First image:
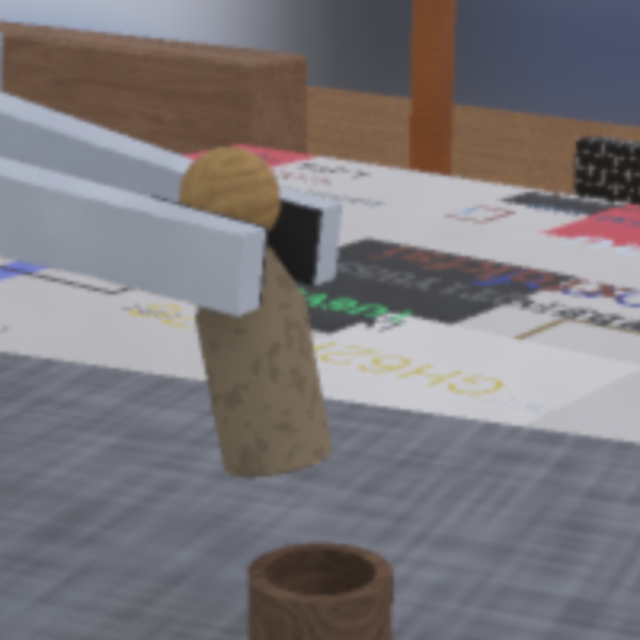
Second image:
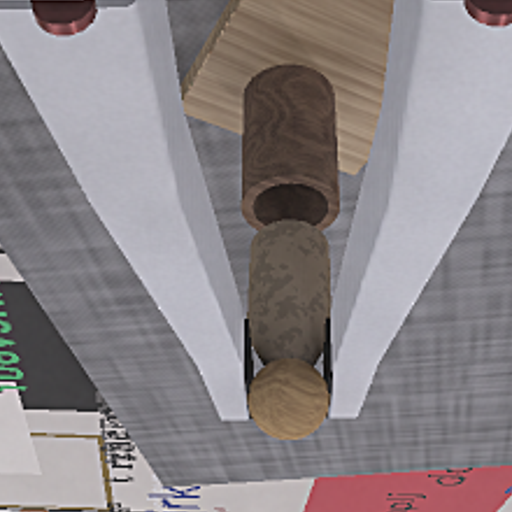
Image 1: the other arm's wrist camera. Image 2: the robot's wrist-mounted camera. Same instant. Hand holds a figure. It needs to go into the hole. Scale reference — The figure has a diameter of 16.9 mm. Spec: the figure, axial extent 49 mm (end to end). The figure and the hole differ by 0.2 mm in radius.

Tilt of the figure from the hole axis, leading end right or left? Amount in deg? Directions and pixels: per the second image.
1 degree right
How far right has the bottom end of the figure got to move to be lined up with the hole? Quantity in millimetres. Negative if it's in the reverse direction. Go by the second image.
0.3
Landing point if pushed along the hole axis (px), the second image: (289, 187)
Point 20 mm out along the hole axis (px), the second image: (291, 280)
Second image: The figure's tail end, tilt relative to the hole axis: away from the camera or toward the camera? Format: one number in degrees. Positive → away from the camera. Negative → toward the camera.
-11
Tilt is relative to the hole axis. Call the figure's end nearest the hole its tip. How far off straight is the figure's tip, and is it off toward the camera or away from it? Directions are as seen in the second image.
11°, away from the camera
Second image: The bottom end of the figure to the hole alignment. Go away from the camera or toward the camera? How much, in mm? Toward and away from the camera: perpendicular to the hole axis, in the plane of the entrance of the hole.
7.4 mm away
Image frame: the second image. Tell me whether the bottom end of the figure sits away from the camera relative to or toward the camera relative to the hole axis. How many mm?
7.4 mm toward
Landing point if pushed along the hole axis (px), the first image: (279, 562)
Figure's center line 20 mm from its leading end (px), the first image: (255, 335)
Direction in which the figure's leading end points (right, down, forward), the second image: [0.01, -0.76, 0.65]
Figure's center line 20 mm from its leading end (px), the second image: (289, 316)
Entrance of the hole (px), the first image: (320, 571)
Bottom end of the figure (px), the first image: (278, 461)
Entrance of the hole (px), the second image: (290, 208)
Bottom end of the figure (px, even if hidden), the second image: (289, 248)
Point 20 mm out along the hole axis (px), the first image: (320, 450)
